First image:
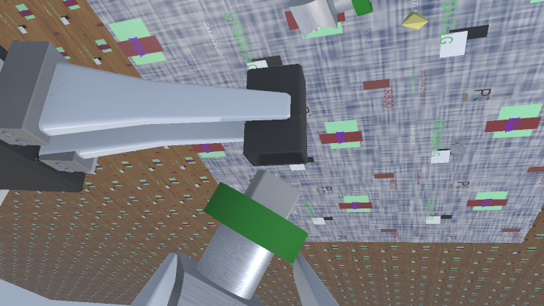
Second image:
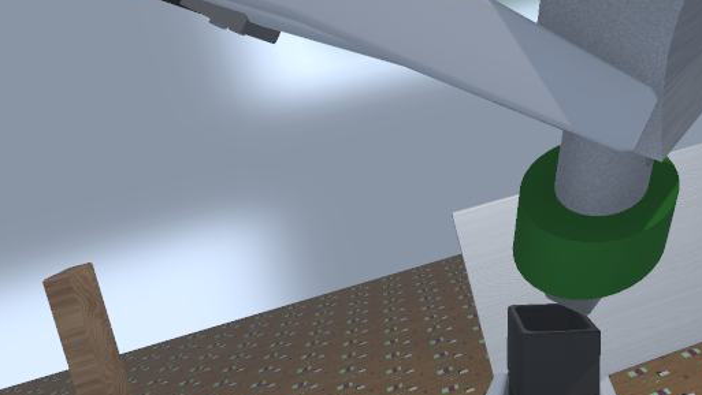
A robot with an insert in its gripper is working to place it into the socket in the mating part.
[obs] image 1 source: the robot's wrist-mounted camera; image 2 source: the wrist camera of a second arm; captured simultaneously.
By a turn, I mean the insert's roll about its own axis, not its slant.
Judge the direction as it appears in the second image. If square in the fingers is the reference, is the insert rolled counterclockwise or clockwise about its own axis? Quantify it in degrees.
clockwise, 15°
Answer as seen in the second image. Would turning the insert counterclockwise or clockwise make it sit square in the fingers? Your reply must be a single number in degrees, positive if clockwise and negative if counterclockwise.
-15
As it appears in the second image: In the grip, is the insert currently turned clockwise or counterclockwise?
clockwise
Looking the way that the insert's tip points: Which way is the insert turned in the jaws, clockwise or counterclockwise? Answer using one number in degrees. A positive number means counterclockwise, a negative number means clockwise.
-15
